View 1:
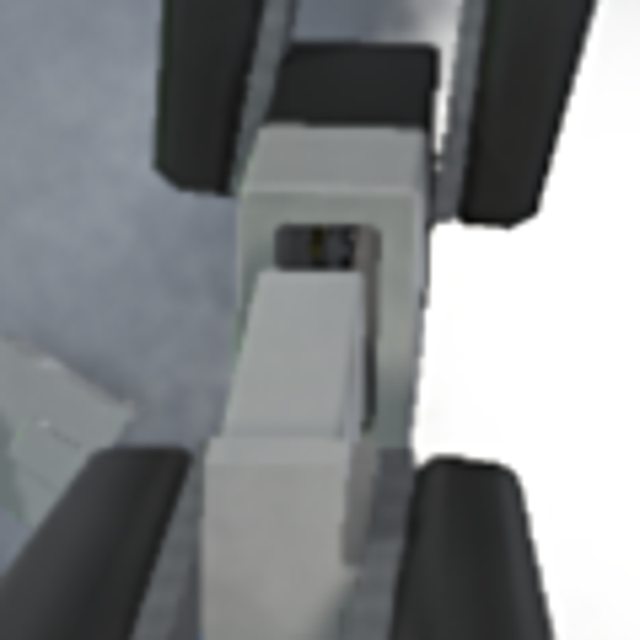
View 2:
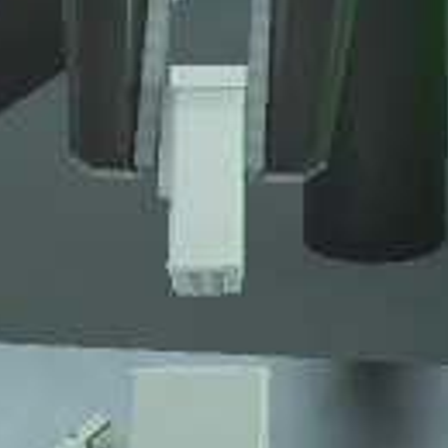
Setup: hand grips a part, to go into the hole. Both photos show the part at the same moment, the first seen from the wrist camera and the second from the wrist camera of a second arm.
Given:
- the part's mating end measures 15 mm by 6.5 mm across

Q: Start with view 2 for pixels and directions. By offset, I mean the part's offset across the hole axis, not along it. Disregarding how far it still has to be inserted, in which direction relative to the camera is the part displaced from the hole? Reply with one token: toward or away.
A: toward
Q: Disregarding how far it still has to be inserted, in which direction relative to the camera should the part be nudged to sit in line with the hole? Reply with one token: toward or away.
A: away
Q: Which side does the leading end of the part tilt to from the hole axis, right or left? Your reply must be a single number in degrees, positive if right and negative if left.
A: 1
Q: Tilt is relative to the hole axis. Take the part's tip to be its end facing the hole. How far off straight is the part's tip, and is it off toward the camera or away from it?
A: 2°, toward the camera
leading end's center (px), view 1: (309, 381)
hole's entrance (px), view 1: (325, 334)
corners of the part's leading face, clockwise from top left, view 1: (258, 267), (366, 268), (359, 492), (253, 491)
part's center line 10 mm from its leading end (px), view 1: (290, 493)
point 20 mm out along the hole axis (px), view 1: (281, 543)
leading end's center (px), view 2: (207, 283)
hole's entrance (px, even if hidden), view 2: (203, 372)
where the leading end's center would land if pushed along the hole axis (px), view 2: (203, 371)
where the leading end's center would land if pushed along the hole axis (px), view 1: (325, 309)
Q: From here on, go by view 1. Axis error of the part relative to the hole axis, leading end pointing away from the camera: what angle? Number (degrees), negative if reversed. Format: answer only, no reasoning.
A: -2
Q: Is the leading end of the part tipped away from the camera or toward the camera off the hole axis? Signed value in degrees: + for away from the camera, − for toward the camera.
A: -2
